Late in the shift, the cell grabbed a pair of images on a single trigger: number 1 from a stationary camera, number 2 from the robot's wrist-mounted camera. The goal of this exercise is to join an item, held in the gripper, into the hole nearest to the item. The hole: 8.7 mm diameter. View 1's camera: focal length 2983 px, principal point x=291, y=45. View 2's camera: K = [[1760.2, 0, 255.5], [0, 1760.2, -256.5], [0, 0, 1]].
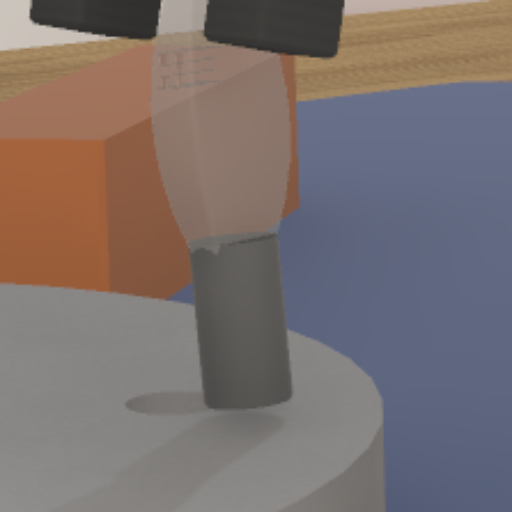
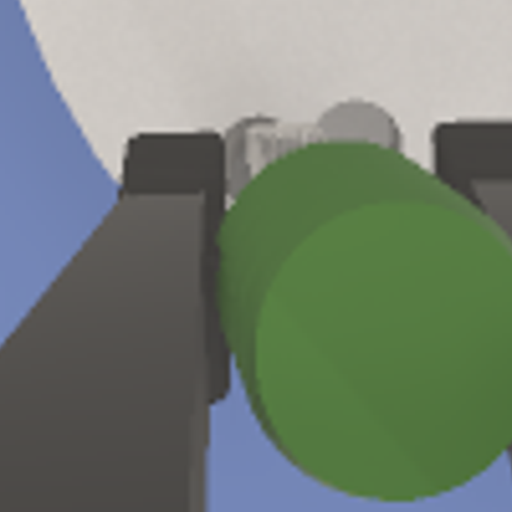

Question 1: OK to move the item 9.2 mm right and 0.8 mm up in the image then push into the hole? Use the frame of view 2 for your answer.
No. Swing the item's rear end 5 degrees left, pivoting on its tip. Then make that move, and guide it straight in.
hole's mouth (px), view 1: x=174, y=402
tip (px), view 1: x=248, y=401
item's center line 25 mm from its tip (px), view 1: x=221, y=116
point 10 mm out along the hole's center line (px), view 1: x=170, y=292
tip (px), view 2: x=257, y=158
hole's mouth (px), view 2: x=356, y=147
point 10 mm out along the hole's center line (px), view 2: x=363, y=163
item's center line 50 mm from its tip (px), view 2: x=340, y=269
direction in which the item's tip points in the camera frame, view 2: [-0.11, 0.09, 0.99]
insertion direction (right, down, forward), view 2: [-0.01, 0.09, 1.00]
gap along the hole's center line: 1.5 mm
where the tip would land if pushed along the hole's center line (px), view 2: x=257, y=156
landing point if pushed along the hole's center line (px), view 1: x=249, y=418

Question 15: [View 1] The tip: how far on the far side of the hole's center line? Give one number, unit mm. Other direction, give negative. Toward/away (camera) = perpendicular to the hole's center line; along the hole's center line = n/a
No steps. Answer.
-6.5

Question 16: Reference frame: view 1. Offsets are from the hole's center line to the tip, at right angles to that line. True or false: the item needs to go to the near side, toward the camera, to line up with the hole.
False

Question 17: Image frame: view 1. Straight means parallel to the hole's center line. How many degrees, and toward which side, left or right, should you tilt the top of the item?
4 degrees, right
